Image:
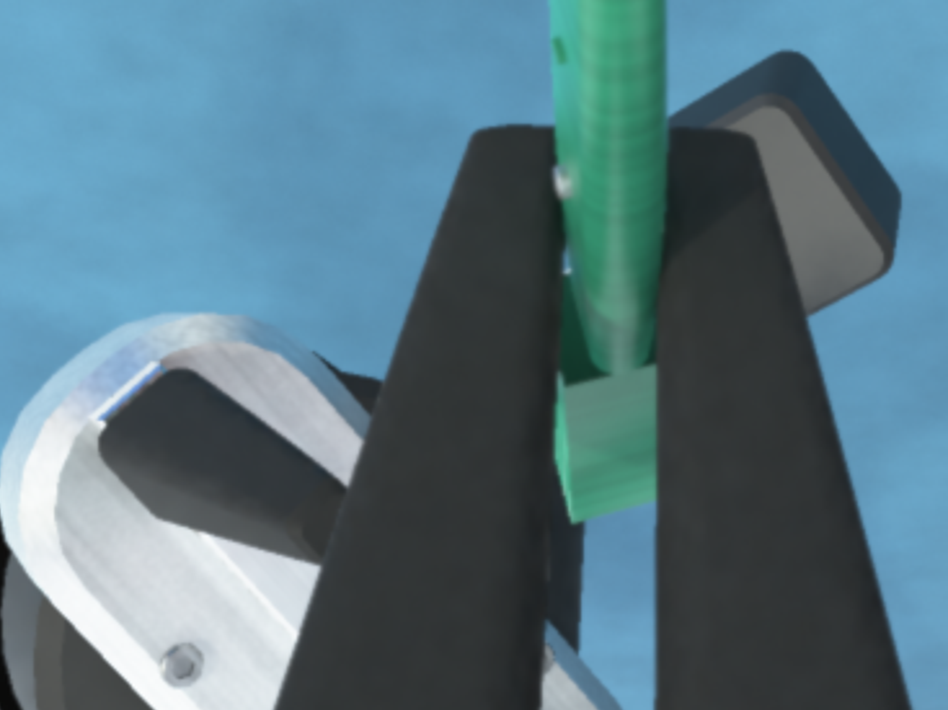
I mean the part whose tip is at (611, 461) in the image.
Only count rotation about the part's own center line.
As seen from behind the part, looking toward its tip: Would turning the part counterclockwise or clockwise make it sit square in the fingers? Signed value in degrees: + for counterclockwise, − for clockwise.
-15.9
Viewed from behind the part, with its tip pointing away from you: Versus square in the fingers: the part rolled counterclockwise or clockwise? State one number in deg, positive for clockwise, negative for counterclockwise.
-15.9
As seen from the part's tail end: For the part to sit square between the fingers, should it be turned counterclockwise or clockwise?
Clockwise
